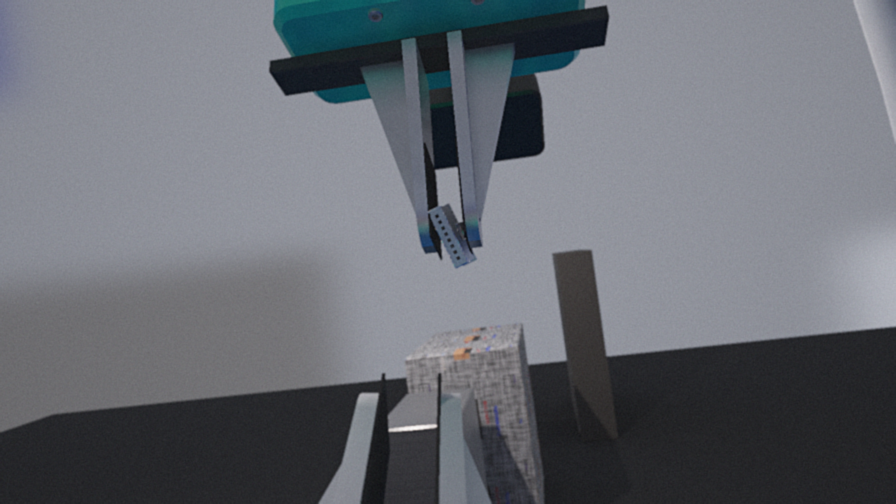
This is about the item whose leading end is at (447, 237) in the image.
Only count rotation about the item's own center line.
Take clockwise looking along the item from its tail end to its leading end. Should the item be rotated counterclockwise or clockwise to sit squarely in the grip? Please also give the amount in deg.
20 degrees counterclockwise

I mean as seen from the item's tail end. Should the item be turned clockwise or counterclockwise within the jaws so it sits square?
Counterclockwise

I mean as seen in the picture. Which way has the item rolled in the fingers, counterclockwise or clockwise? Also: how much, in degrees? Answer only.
20 degrees counterclockwise
